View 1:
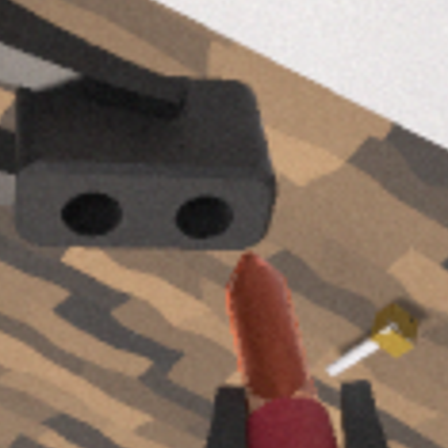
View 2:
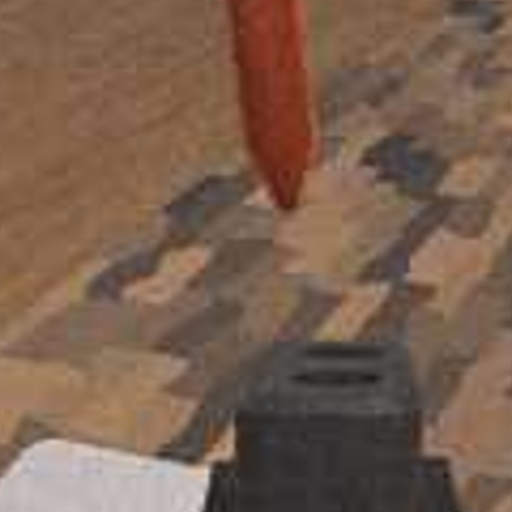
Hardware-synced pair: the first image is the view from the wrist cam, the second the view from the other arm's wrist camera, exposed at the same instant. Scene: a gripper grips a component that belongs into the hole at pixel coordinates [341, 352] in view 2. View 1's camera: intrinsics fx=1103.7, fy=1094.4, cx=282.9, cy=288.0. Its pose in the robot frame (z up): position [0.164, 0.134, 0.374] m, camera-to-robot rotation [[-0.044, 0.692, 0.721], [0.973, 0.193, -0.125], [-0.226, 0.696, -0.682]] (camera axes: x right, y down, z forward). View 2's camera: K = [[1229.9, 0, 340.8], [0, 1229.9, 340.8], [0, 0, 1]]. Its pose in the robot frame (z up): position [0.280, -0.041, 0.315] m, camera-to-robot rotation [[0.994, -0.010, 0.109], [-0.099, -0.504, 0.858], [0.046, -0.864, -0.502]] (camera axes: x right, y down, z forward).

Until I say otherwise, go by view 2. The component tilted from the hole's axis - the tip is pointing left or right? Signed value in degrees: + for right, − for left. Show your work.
Tip at (289, 217)
20 mm back along its center line: (269, 60)
If it were straight, that would be at (289, 59)
The difference has a component of 20.0 px left
At about 7.85 px/mm, that's 20.0 / 7.85 = 2.5 mm
Its tail end leans asin(2.5 / 20) = 7° that way, so its tip points right
=> 7
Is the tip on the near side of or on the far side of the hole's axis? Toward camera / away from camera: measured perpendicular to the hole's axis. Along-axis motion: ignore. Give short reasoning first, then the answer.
View 2: tip at (289, 217), hole at (341, 352)
View 1: tip at (248, 256), hole at (204, 217)
Let g be the gap along the axis, d the offset away from view 2's camera, and s the offset to the right in view 2
s ≈ -6.7 mm
In view 2 it looks 17.5 mm out along the axis: 0.99 g + 0.15 d = 17.5
In view 1 it looks 6.1 mm across the axis (right is positive): 0.98 d - 0.2 s = 6.1
Solving: g = 16.9 mm, d = 4.9 mm
=> Far side
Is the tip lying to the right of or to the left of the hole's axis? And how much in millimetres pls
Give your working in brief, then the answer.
Tip at (289, 217), hole at (341, 352)
Gap along the axis ≈ 17.0 mm
Pushed straight in, it lands at (289, 346)
Its miss has a component of 51.5 px left
Scale that way ≈ 7.7 px/mm
Offset = 51.5 / 7.7 = 6.7 mm
=> Left, 6.7 mm
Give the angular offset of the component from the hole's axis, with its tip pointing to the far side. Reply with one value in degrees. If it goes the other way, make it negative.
1
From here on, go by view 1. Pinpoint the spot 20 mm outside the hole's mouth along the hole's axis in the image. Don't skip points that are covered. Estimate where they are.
(217, 298)
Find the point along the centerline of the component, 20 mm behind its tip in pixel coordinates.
(266, 336)
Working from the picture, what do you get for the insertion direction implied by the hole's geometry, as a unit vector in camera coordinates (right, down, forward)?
[-0.16, -0.72, 0.68]
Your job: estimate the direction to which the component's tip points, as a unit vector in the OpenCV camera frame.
[-0.16, -0.62, 0.77]
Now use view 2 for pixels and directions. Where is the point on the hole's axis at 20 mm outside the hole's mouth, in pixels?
(341, 194)
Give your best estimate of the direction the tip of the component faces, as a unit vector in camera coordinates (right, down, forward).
[0.12, 0.98, 0.15]
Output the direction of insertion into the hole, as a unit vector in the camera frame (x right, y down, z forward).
[-0.01, 0.99, 0.14]
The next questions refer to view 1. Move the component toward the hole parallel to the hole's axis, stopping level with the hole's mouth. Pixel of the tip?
(234, 189)
